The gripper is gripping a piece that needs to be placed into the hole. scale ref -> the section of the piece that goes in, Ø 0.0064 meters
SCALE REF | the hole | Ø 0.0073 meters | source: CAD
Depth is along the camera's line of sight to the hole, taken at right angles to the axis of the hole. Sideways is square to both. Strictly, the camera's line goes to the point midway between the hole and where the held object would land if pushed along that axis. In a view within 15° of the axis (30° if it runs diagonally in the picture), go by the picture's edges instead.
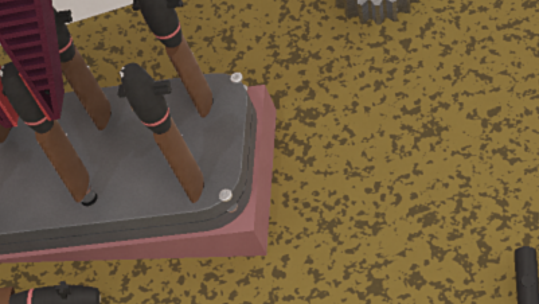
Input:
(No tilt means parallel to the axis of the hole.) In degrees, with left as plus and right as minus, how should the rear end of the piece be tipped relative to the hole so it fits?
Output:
+2°

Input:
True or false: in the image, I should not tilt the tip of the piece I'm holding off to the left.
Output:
True

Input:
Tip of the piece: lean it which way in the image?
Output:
Right

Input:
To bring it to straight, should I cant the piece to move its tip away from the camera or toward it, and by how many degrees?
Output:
Tip toward the camera, 2°
